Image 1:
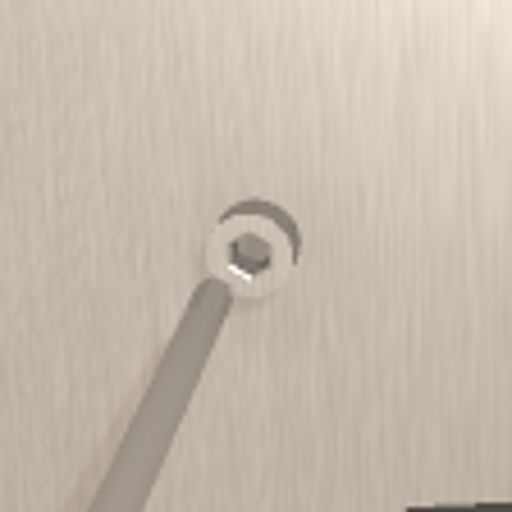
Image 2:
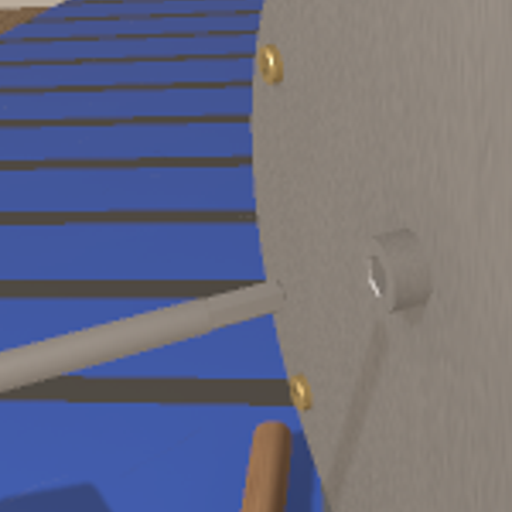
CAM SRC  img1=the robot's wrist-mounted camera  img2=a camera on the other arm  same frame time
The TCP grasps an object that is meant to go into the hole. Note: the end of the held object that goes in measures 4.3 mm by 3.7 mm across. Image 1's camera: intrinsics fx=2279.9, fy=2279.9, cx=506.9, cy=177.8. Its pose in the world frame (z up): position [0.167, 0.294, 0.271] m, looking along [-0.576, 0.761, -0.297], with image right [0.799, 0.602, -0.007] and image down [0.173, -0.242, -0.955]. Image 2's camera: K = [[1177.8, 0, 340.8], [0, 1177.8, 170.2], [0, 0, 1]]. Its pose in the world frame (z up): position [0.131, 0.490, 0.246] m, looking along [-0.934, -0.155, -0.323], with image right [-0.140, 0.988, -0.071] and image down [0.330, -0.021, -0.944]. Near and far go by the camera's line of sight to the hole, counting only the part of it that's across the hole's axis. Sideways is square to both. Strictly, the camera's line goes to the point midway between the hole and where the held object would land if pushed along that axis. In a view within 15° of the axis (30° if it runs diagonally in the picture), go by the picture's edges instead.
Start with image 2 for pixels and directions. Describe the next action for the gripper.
Shift the object 0.7 mm down in the image and 1.3 mm towards the camera. Then guide it straight in.
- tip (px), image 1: (215, 293)
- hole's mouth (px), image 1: (249, 255)
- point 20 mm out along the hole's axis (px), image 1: (215, 318)
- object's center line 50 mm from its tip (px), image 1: (124, 492)
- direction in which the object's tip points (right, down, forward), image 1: [0.04, -0.30, 0.95]
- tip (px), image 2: (279, 294)
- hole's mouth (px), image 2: (376, 275)
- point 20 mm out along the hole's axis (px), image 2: (227, 314)
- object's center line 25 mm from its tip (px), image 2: (81, 349)
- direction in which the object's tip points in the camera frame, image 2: [0.89, -0.21, 0.41]
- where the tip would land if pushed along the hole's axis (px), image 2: (371, 271)
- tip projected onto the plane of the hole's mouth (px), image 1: (236, 254)
